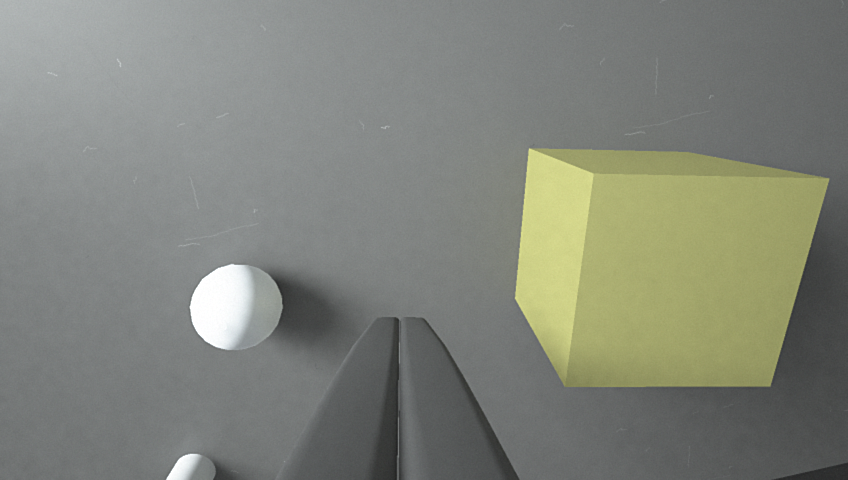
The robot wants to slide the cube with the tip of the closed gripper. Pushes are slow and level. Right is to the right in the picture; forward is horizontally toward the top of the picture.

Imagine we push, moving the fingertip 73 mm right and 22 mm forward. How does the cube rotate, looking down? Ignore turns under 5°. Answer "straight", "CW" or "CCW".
CW

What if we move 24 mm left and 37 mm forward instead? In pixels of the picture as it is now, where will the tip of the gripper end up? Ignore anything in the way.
(306, 202)
